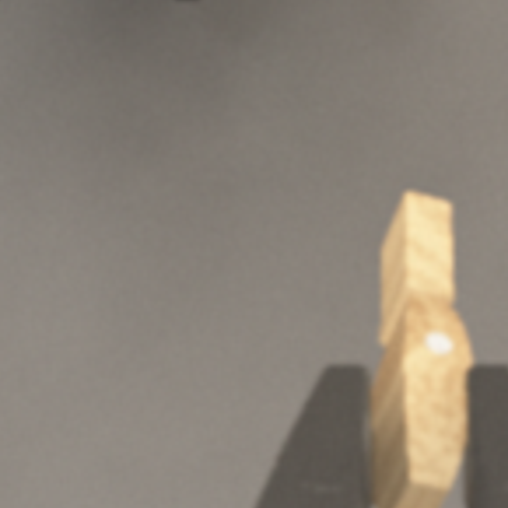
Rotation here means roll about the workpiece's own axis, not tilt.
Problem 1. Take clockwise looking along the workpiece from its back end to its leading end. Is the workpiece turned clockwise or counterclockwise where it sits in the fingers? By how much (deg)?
Clockwise, 19°

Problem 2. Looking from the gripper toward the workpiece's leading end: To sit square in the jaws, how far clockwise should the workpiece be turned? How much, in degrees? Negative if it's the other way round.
-19
